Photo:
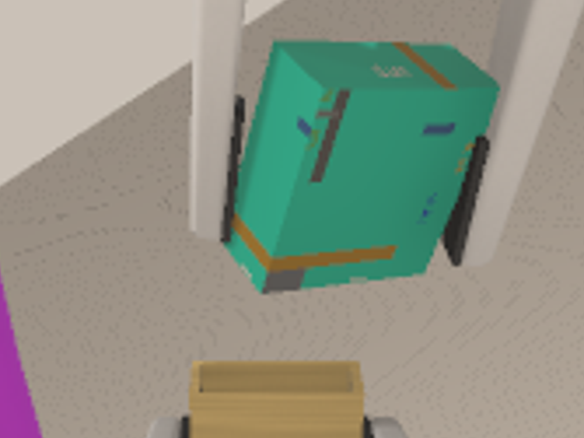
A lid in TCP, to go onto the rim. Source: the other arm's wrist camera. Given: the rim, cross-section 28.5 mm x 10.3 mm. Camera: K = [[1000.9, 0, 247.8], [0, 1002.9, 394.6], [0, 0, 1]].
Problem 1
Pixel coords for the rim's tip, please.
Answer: (276, 377)
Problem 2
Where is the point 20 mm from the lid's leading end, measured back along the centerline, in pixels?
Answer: (361, 152)
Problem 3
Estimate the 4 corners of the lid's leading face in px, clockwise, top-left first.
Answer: (220, 242), (379, 228), (423, 275), (260, 295)
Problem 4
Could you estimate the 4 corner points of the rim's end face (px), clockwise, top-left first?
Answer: (192, 361), (358, 361), (364, 394), (189, 394)
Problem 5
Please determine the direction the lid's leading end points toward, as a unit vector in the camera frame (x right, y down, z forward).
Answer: [-0.24, 0.73, 0.64]
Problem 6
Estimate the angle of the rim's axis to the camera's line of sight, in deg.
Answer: 58°
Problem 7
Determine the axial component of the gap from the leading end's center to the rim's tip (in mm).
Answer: 17 mm
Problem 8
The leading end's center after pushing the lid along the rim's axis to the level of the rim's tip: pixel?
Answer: (320, 349)
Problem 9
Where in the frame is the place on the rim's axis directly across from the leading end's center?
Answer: (277, 284)
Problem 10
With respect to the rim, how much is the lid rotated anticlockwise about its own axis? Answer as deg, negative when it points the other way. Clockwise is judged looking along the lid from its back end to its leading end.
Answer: +29
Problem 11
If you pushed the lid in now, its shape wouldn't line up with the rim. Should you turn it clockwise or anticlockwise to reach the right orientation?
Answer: Turn it clockwise.
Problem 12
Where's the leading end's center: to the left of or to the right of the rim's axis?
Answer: right
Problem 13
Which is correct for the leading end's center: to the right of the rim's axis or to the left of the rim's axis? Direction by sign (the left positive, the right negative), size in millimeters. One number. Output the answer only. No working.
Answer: -7
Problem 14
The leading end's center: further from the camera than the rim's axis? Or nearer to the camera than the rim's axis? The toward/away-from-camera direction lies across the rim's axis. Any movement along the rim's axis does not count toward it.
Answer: further
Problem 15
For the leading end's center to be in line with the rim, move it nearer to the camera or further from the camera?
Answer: nearer
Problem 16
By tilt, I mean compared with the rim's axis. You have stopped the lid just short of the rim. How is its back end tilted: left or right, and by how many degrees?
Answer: Right, 14°
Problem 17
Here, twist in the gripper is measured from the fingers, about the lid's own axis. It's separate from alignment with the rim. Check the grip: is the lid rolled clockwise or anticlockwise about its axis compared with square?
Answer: anticlockwise
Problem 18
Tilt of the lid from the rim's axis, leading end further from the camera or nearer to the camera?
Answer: further
